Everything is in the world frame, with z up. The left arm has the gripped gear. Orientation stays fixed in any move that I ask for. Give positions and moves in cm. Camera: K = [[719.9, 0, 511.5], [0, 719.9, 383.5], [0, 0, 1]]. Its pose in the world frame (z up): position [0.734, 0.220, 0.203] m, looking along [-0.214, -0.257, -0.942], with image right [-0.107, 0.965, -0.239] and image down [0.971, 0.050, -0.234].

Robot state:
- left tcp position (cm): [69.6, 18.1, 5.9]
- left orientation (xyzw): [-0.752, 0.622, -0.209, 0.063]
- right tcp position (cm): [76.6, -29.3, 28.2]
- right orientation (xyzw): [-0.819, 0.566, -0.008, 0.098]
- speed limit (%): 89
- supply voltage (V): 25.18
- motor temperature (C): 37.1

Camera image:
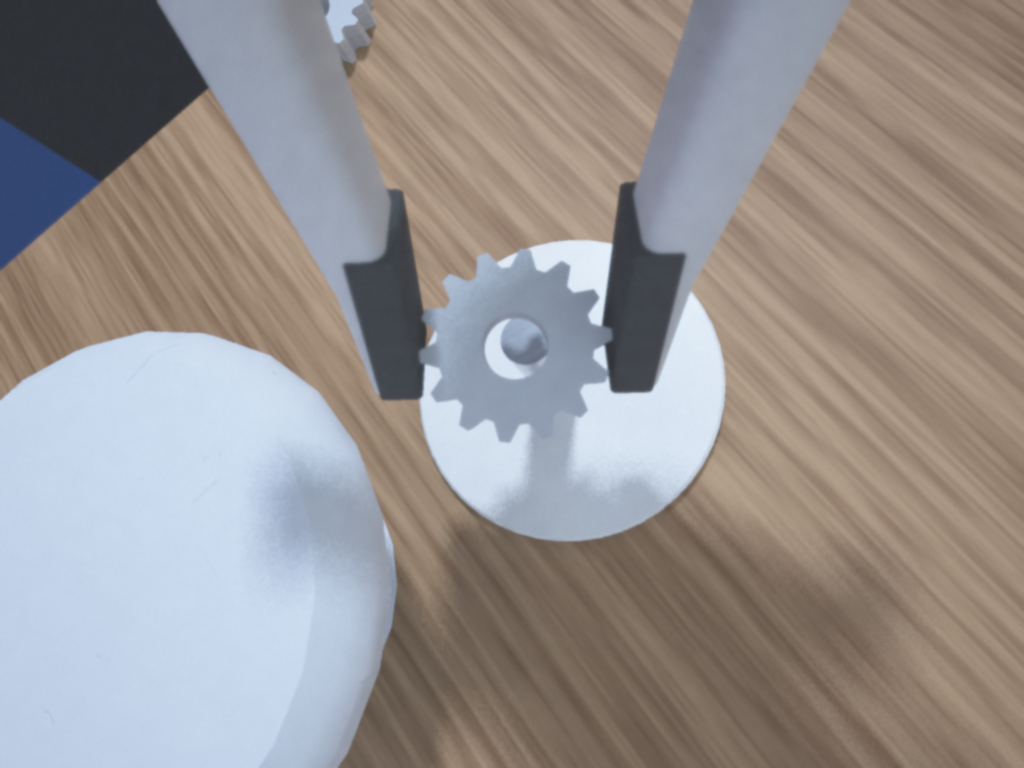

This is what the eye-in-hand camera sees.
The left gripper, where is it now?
[69.6, 18.1, 5.9]

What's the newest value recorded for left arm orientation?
[-0.752, 0.622, -0.209, 0.063]

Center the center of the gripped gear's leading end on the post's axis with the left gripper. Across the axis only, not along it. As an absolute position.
[68.9, 17.9, 5.9]
